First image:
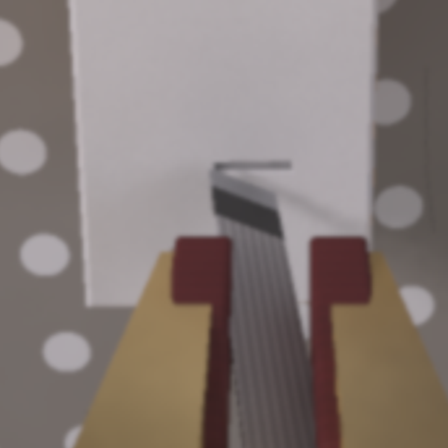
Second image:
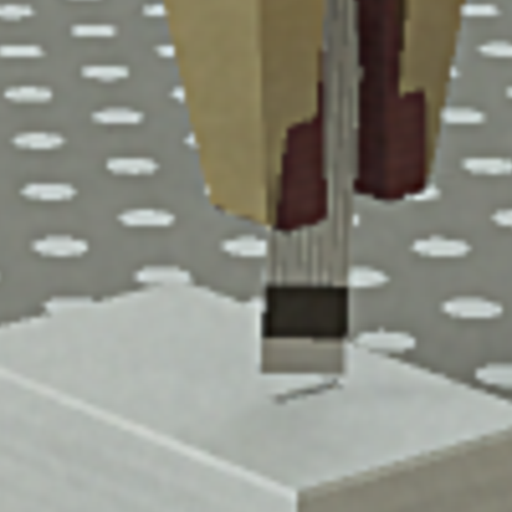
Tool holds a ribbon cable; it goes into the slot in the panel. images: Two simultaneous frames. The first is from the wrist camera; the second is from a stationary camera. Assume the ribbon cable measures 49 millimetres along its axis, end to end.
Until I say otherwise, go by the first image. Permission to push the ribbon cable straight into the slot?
Not yet. Tilt the ribbon cable's tail end 4.8 degrees left, pivoting on its leading end. Turn it 27.3 degrees counterclockwise, as seen from its tail end. Move the ribbon cable 0.002 m right and 0.001 m to the near side. Then guide it straight in.

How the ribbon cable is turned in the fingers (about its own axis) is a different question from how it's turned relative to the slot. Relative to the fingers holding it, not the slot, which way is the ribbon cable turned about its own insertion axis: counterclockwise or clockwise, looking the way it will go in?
Clockwise

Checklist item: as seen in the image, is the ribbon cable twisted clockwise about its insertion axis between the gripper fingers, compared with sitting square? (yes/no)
Yes
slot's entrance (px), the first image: (253, 167)
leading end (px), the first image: (241, 182)
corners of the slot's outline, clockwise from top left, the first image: (215, 164), (292, 162), (292, 171), (215, 172)
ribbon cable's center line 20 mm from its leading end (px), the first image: (258, 281)
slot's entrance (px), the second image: (308, 390)
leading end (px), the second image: (302, 374)
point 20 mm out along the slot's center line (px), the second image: (309, 215)
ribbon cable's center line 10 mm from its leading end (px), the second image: (306, 284)
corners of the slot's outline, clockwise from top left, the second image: (271, 398), (337, 379), (346, 382), (279, 401)
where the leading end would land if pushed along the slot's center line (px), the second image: (302, 395)
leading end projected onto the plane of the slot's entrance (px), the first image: (241, 171)
